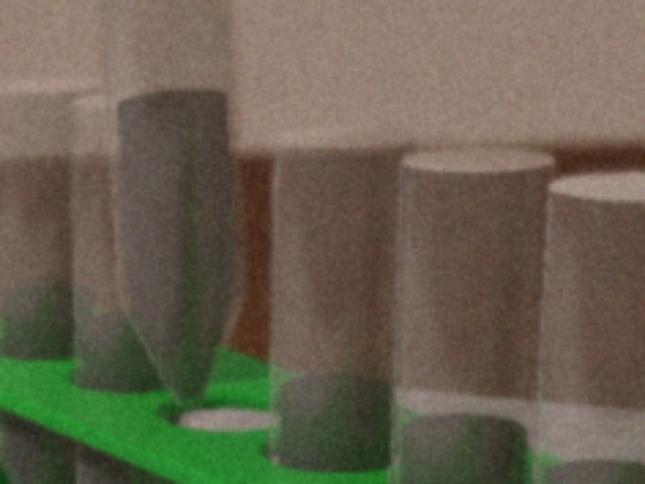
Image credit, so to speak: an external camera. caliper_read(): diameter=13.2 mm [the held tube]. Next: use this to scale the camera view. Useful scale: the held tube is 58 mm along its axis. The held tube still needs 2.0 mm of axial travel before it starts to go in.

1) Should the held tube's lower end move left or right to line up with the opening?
Right
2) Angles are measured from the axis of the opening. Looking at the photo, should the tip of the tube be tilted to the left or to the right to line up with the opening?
To the left.
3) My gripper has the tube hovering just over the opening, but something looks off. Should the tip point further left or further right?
Further left.
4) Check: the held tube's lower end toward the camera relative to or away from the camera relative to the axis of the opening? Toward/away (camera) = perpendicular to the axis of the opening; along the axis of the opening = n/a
Toward
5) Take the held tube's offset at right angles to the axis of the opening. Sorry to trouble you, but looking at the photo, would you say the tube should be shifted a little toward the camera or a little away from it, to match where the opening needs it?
away
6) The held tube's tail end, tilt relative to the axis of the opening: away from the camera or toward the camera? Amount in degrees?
3 degrees toward
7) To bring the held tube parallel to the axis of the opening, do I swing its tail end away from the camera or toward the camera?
Away
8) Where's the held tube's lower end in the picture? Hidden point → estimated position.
(189, 401)
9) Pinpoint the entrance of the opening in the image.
(227, 411)
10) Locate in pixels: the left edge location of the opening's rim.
(161, 411)
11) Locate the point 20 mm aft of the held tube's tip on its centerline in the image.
(178, 219)
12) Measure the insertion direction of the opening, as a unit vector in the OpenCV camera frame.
[0.05, 0.95, 0.32]
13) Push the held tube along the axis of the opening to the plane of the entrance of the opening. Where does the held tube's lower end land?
(189, 419)
